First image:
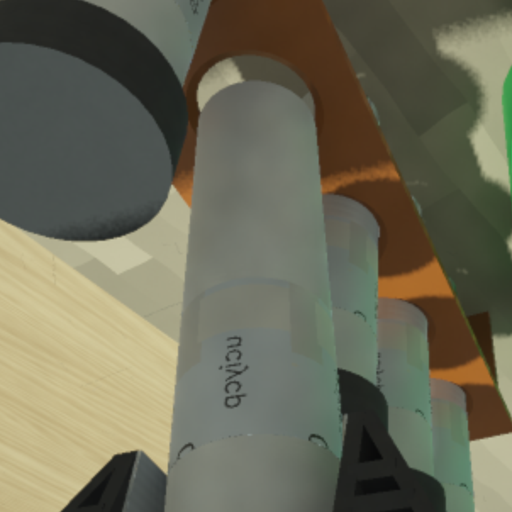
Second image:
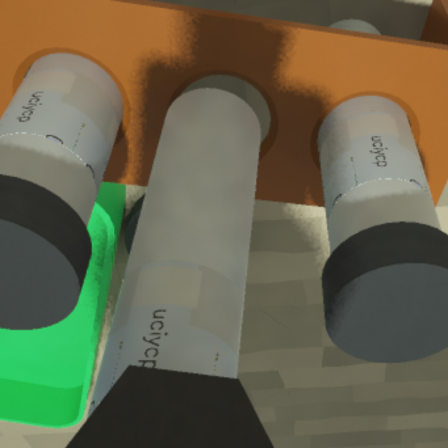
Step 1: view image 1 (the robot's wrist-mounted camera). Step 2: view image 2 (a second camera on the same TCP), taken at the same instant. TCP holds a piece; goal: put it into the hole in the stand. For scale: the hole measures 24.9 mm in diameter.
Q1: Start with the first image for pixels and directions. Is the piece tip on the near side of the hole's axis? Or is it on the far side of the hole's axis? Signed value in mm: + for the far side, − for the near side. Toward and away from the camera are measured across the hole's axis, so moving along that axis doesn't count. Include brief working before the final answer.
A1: The first image: tip at [257, 129], hole at [255, 113]
The second image: tip at [213, 128], hole at [222, 124]
Let g be the gap along the axis, d the offset away from the first image's camera, and s the offset to the right in the first image
s ≈ 1.2 mm
In the first image it looks 3.2 mm out along the axis: 0.57 g + 0.82 d = 3.2
In the second image it looks 1.4 mm out along the axis: 0.51 g - 0.52 d + 0.69 s = 1.4
Solving: g = 3.0 mm, d = 1.8 mm
=> 1.8

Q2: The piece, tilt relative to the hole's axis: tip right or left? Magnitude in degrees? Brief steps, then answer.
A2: Tip at [257, 129]
50 mm back along its center line: [257, 304]
If it were straight, that would be at [224, 304]
The difference has a component of 33.0 px right
At about 6.11 px/mm, that's 33.0 / 6.11 = 5.4 mm
Its rear end leans asin(5.4 / 50) = 6° that way, so its tip points left
=> Left, 6°

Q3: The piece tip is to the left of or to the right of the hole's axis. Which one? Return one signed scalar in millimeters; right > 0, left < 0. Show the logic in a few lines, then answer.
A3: Tip at [257, 129], hole at [255, 113]
Gap along the axis ≈ 3.0 mm
Pushed straight in, it lands at [259, 121]
Its miss has a component of 5.6 px right
Scale that way ≈ 4.84 px/mm
Offset = 5.6 / 4.84 = 1.2 mm
=> 1.2
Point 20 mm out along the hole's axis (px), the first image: [243, 172]
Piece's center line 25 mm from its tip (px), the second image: [201, 195]
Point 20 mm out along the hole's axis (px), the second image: [218, 168]
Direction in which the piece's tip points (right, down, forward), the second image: [0.06, -0.80, 0.60]
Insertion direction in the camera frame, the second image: [0.00, -0.74, 0.67]
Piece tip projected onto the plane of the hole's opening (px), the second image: [214, 122]

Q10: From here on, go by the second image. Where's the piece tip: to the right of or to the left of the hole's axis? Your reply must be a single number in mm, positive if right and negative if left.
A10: -2.2

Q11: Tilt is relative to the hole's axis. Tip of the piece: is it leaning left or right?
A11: Right.
